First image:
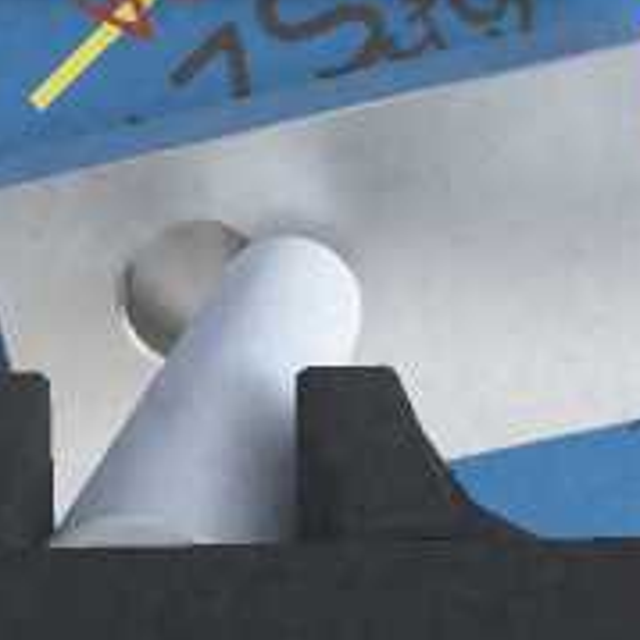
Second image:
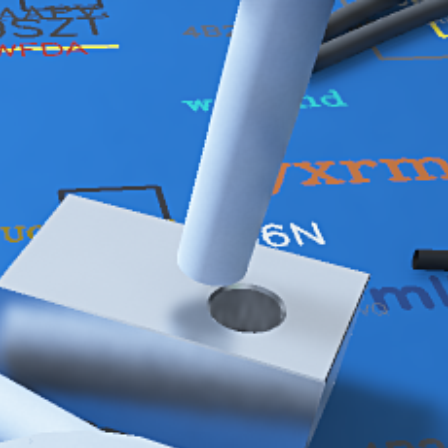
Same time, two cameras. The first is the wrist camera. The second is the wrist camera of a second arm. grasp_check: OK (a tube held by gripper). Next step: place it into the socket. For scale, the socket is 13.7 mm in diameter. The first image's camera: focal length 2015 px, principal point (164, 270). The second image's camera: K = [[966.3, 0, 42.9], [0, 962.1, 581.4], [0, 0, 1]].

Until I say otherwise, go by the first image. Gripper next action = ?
Swing the tube's rear end 6 degrees to the right, pivoting on its tip. Move the tube 8.7 mm to the left. Then slide it straight in.
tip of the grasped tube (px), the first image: (287, 308)
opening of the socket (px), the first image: (195, 296)
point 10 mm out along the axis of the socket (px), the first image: (189, 321)
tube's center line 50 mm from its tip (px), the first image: (211, 474)
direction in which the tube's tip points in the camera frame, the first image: [0.16, -0.20, 0.97]
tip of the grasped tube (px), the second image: (211, 262)
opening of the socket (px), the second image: (246, 307)
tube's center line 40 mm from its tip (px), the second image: (273, 47)
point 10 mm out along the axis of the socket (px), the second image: (256, 262)
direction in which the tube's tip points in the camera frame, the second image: [-0.09, 0.55, 0.83]
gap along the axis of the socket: 6.3 mm
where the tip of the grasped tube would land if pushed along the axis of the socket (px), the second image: (206, 290)
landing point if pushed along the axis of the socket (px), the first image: (288, 293)
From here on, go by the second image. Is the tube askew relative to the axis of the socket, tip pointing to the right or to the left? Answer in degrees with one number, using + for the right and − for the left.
-5
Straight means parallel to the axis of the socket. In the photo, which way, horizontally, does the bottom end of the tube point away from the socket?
Left
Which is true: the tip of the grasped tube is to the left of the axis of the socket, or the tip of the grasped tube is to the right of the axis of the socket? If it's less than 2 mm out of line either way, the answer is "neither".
left
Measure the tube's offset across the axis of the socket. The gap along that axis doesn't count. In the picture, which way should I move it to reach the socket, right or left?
right
